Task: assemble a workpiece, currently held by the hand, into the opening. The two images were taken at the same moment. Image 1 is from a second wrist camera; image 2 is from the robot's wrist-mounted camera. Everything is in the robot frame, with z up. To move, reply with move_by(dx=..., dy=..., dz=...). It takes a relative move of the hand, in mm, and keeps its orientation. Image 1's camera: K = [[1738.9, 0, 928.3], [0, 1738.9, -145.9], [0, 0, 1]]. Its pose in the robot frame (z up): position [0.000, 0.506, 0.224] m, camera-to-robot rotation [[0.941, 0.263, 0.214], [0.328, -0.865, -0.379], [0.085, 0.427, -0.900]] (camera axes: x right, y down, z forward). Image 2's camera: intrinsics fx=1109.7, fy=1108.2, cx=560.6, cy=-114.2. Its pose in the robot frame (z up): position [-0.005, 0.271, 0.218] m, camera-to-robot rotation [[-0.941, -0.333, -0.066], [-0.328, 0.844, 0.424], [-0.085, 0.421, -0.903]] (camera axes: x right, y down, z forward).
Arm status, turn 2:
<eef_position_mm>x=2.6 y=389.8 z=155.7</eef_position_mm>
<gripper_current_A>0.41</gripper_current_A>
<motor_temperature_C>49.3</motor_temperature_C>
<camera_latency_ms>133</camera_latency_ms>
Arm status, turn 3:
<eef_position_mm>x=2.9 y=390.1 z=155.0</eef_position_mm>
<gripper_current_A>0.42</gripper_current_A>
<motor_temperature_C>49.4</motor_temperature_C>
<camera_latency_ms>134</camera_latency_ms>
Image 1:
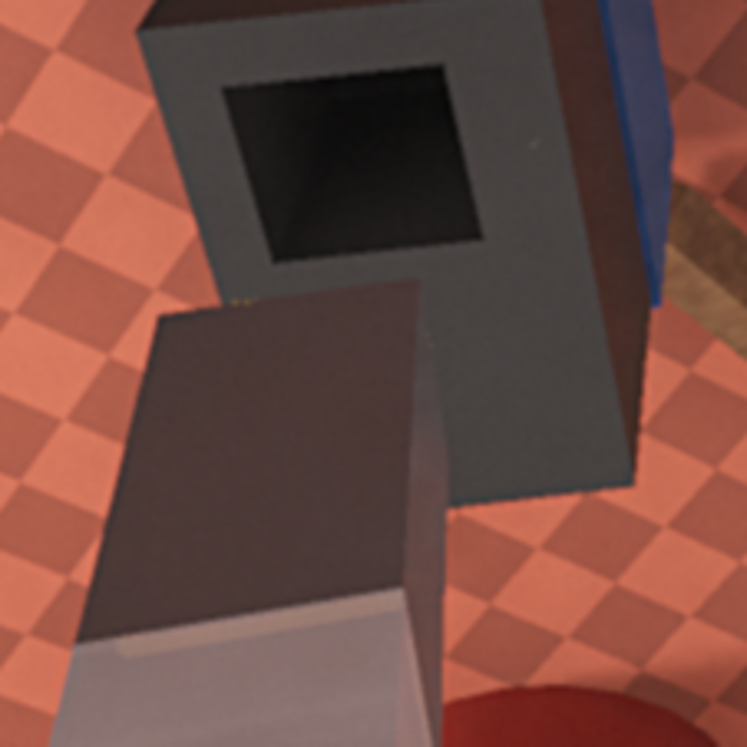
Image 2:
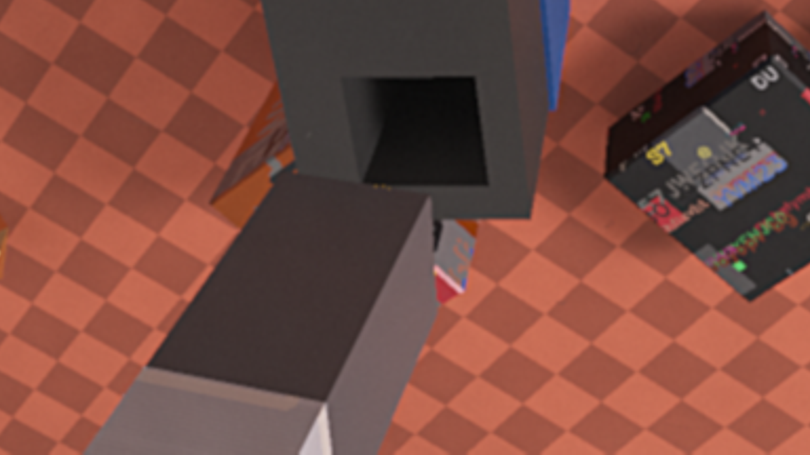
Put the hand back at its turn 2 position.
move_by(dx=-0.3, dy=-0.3, dz=0.7)

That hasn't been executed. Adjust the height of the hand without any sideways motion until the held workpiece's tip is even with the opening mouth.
move_by(dx=0.0, dy=0.0, dz=-29.3)

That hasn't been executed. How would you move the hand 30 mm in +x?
move_by(dx=30.0, dy=0.0, dz=0.0)
